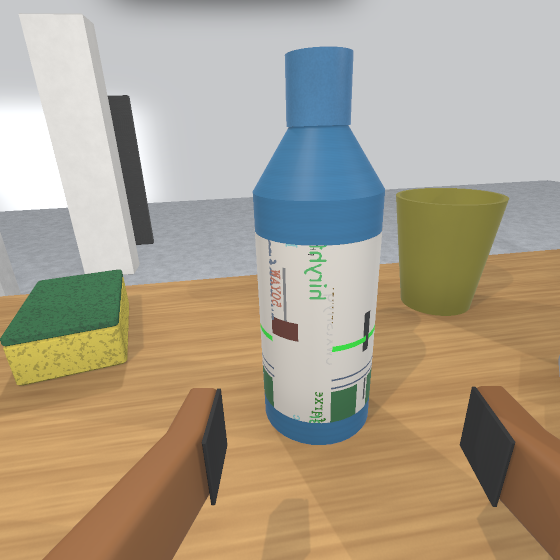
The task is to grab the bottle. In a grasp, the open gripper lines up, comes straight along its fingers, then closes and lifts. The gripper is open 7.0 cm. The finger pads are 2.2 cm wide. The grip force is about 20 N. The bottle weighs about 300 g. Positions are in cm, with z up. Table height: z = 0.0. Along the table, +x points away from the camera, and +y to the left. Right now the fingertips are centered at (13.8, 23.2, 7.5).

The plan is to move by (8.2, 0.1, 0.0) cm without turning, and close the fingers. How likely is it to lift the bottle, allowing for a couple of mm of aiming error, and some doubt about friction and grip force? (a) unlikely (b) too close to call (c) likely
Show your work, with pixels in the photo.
Open fingertips: (246, 299) and (385, 296)
Their height above the table: 7.5 cm
Way in: clear.
The fingers overlap it by 2.2 cm from their tips.
Width at the pads: 5.7 cm
Once gripped, the pads press on it about 15° from head-on.
Weight: about 300 g
Center of mass: (316, 290)
The pads can hold that.
Answer: c

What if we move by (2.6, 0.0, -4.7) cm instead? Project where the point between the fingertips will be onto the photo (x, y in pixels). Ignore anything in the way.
(328, 459)

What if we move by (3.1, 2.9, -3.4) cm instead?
(258, 428)

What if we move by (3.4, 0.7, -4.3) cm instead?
(310, 436)

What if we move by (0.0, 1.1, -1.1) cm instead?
(306, 445)
